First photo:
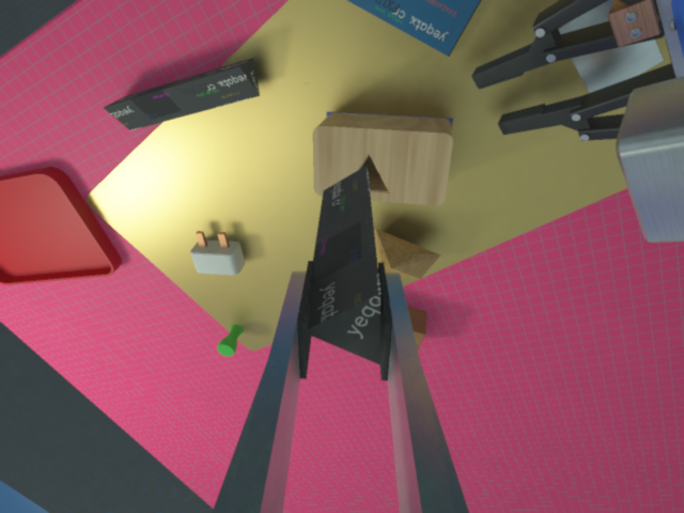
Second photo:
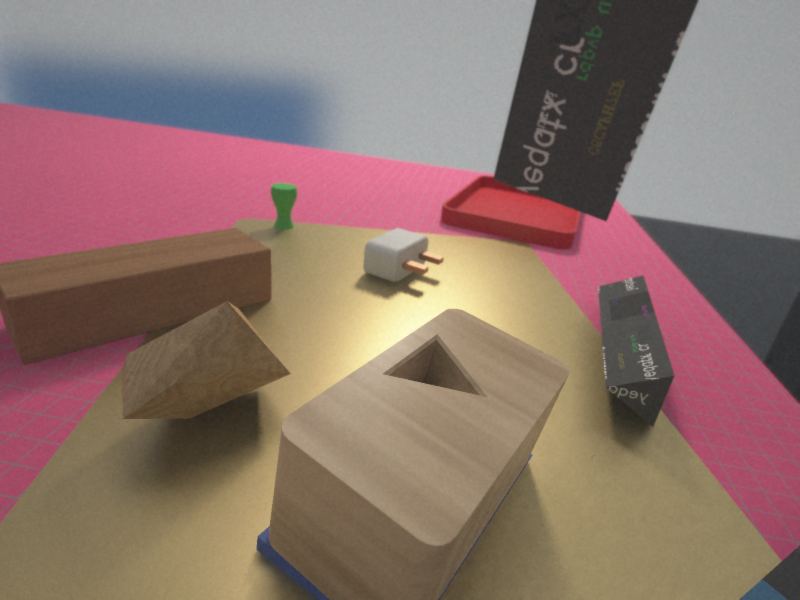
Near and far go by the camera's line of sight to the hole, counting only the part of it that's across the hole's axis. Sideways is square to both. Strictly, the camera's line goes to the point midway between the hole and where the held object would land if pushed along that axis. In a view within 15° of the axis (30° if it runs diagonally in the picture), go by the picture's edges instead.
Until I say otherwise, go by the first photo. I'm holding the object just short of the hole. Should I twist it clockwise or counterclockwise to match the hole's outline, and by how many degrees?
Counterclockwise, 28 degrees.
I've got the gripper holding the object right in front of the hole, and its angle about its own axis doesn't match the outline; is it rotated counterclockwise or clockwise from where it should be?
It's rotated 28° clockwise from where it should be.
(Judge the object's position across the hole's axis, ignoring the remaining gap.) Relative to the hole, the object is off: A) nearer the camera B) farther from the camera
A
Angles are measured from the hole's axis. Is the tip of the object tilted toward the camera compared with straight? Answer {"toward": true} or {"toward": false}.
{"toward": false}
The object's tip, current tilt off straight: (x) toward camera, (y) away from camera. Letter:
y
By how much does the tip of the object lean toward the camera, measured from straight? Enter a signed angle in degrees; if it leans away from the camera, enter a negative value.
-4°
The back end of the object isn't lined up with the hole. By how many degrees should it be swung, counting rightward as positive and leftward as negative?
-9°
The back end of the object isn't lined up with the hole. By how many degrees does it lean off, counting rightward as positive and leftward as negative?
+9°
